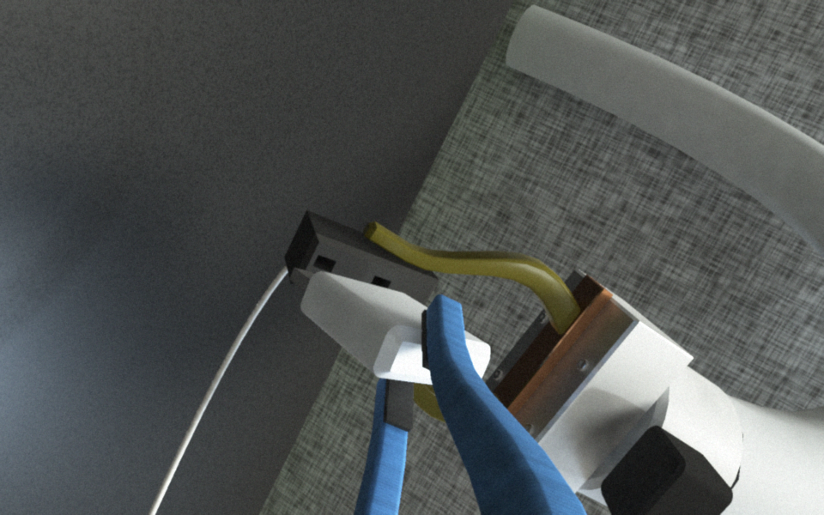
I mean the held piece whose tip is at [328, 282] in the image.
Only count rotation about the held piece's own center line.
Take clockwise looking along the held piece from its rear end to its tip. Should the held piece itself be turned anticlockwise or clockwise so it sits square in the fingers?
anticlockwise
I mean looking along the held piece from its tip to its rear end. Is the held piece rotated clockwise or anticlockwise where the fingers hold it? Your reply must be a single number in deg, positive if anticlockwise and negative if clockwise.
5.8
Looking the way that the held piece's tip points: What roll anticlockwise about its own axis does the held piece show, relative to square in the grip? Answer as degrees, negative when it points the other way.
-5.8
